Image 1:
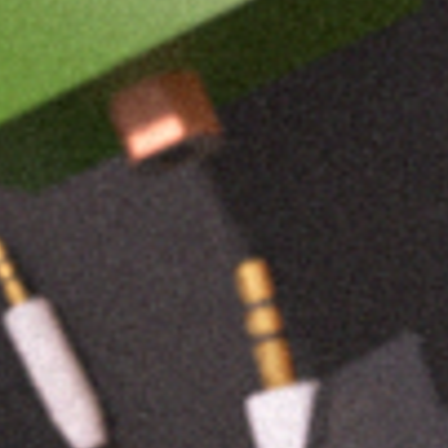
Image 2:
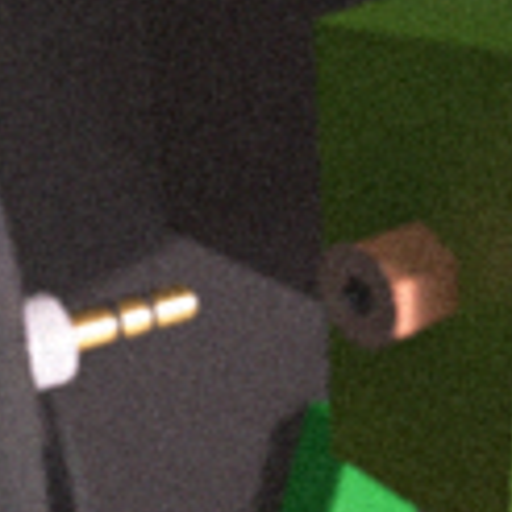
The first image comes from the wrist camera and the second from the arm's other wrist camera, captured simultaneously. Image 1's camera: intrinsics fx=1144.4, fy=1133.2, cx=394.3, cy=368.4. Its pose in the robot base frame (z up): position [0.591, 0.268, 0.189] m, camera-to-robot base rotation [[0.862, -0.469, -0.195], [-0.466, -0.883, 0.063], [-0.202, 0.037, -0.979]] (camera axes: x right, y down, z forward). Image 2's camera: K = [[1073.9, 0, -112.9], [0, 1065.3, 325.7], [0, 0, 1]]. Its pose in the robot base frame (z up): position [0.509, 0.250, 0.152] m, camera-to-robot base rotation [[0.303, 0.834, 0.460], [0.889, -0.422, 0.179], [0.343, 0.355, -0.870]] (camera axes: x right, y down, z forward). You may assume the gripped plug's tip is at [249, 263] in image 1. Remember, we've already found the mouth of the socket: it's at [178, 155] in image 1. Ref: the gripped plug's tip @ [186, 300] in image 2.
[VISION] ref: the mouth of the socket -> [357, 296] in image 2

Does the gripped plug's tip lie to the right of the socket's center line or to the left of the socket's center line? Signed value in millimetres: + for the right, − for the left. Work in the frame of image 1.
2
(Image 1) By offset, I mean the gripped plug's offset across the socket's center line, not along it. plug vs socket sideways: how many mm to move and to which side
2 mm, left
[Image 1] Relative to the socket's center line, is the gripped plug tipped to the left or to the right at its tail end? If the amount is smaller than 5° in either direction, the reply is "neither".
Left
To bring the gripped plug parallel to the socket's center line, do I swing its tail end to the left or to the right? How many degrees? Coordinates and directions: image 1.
Right, 7°
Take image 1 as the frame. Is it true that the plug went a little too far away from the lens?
Yes
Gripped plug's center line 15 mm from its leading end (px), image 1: [285, 401]
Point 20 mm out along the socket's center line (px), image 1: [256, 345]
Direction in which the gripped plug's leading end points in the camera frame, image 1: [-0.26, -0.96, 0.06]
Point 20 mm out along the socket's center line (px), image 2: [156, 377]
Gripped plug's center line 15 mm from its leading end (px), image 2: [41, 340]
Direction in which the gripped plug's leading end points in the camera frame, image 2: [0.92, -0.24, 0.31]
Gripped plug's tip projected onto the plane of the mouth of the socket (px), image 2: [285, 261]
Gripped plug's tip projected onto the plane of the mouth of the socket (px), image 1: [211, 169]
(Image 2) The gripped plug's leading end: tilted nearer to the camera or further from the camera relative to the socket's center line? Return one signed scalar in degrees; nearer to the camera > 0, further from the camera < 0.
-6
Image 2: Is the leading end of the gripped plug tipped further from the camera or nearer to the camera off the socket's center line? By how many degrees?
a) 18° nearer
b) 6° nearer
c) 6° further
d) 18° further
c
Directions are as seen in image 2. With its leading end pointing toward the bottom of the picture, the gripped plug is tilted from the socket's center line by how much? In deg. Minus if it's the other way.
5
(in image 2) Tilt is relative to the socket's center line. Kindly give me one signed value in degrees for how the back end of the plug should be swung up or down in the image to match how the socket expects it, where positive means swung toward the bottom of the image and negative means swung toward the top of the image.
+5°
